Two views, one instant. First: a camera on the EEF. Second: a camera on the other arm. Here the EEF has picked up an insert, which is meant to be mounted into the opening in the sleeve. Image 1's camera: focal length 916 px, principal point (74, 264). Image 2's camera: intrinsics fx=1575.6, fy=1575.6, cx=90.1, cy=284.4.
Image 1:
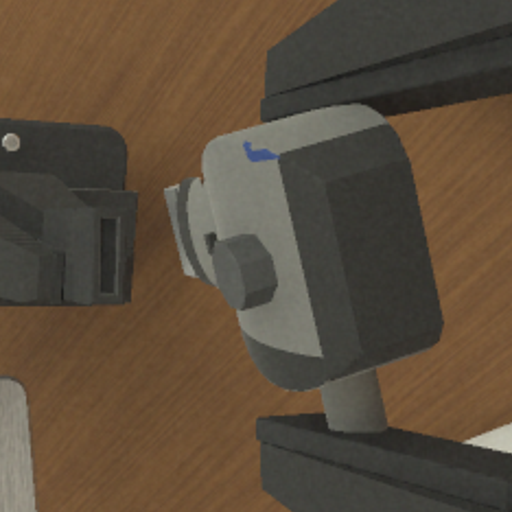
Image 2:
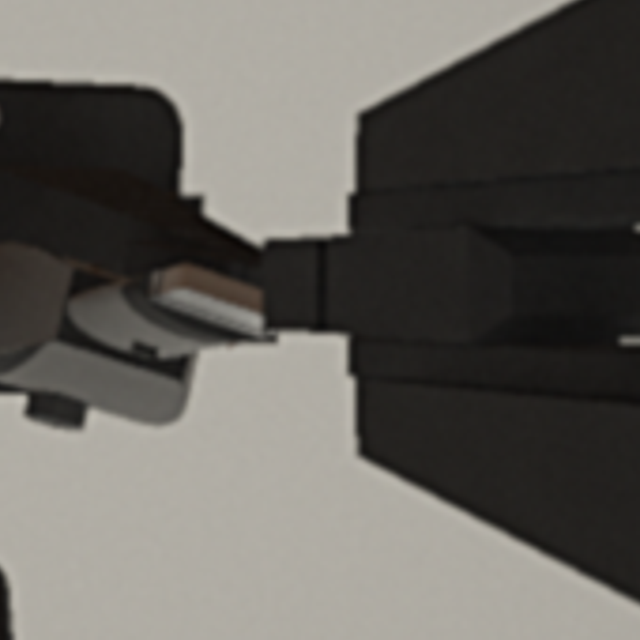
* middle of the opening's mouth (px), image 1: (109, 256)
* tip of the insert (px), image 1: (181, 229)
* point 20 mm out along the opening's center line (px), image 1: (169, 260)
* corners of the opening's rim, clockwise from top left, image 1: (102, 218), (117, 219), (115, 294), (100, 293)
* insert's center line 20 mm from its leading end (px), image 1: (248, 238)
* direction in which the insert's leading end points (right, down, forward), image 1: [-0.23, -0.08, 0.97]
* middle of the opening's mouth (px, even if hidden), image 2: (360, 284)
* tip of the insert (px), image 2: (243, 297)
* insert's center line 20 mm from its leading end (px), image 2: (137, 323)
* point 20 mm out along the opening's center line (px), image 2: (225, 284)
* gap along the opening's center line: 24.9 mm
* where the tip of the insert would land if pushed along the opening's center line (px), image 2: (414, 299)
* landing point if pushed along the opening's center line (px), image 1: (103, 229)

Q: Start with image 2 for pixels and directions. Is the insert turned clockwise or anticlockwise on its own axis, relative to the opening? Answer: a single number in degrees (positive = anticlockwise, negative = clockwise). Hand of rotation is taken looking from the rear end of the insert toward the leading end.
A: 18

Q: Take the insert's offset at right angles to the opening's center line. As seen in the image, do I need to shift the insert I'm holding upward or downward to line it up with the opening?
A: upward

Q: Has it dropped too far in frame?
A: Yes

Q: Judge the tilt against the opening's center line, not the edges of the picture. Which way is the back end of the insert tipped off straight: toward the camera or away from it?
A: The back end is tipped toward the camera.

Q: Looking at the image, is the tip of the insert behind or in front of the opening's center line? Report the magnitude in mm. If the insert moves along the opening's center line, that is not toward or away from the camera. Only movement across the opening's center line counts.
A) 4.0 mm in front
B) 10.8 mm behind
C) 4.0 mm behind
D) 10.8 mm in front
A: C

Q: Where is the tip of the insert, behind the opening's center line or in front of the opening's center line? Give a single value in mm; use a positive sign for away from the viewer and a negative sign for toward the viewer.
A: 4.0

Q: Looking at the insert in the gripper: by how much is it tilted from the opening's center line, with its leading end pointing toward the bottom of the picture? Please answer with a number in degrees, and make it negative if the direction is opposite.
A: -7

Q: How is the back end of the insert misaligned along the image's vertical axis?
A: Tilted down

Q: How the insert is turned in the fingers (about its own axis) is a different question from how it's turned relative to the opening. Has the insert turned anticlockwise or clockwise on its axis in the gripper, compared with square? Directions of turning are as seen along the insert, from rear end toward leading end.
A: anticlockwise

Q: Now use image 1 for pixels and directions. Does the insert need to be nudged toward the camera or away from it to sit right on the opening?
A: Away from it

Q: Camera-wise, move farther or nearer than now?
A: Farther
